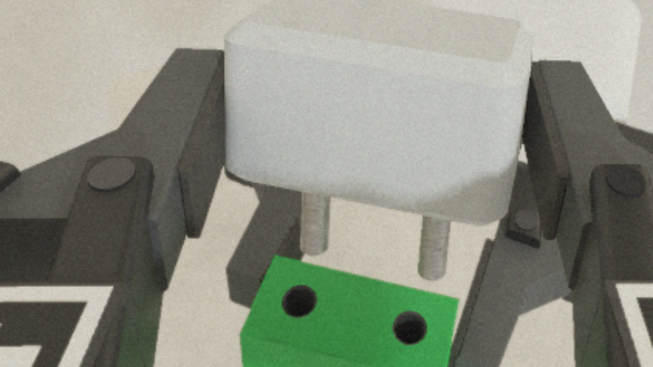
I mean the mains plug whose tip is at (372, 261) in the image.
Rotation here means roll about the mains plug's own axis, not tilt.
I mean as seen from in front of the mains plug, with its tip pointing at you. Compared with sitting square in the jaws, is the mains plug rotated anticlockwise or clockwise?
anticlockwise
